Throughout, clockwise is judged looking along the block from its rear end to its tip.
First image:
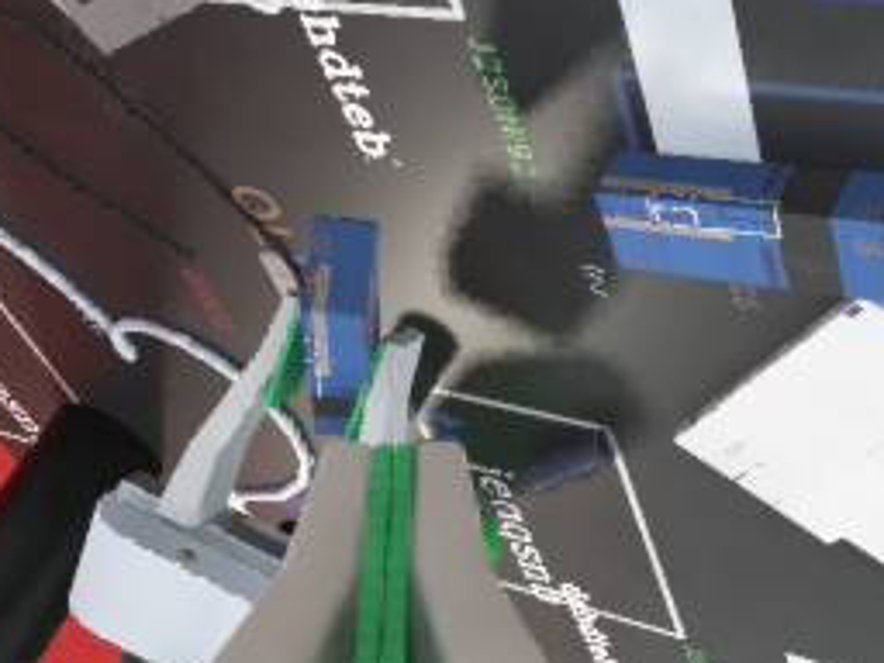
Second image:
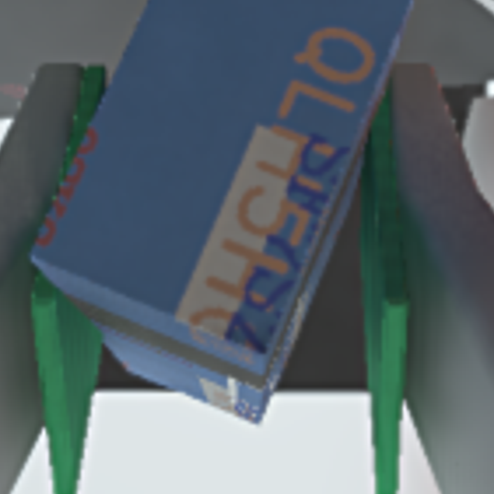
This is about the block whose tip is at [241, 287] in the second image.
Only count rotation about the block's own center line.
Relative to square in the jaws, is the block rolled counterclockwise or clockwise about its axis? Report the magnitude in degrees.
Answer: 22° clockwise
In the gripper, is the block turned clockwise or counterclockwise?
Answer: Clockwise
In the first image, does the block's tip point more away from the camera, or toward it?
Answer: Toward
